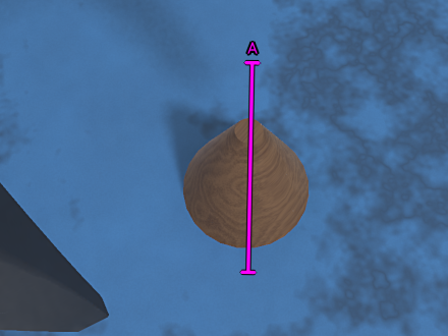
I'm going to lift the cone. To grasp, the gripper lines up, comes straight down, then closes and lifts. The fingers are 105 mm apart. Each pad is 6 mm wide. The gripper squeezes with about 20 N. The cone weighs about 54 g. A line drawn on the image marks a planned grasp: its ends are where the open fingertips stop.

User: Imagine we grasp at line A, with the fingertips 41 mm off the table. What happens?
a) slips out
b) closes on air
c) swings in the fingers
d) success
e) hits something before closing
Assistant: d
